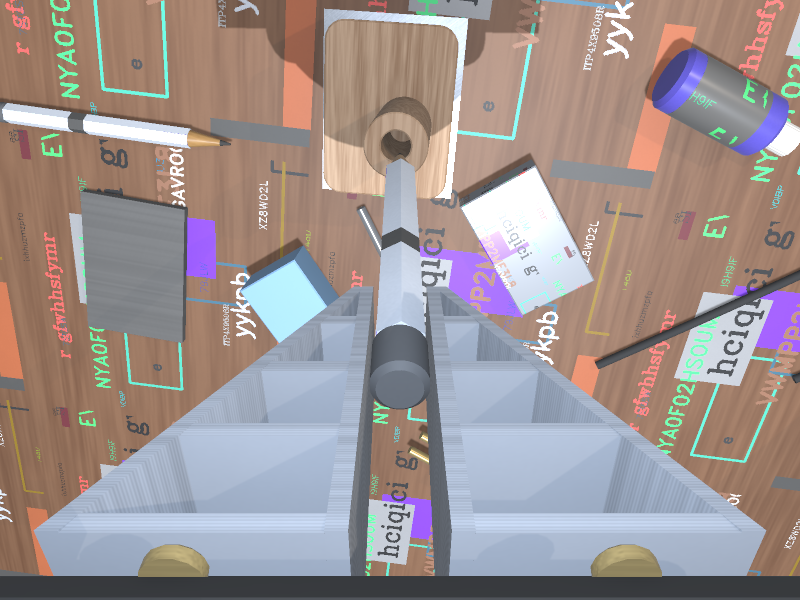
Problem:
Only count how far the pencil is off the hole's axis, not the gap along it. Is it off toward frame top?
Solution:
No
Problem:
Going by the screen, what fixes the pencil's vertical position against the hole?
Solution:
Bring it higher
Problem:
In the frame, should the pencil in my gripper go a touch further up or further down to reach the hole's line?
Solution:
up
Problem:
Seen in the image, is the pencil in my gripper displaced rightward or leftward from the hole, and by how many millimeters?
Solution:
Rightward, 2 mm
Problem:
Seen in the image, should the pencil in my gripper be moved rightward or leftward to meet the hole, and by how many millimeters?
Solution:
Leftward, 2 mm
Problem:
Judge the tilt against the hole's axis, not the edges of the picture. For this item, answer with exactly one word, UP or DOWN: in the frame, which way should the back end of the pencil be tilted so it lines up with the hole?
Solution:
UP
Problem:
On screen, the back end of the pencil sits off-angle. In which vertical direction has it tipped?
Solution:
Down
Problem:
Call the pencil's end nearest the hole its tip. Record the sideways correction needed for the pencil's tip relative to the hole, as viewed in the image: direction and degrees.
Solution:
Right, 4°
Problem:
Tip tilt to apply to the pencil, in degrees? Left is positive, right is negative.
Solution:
-4°
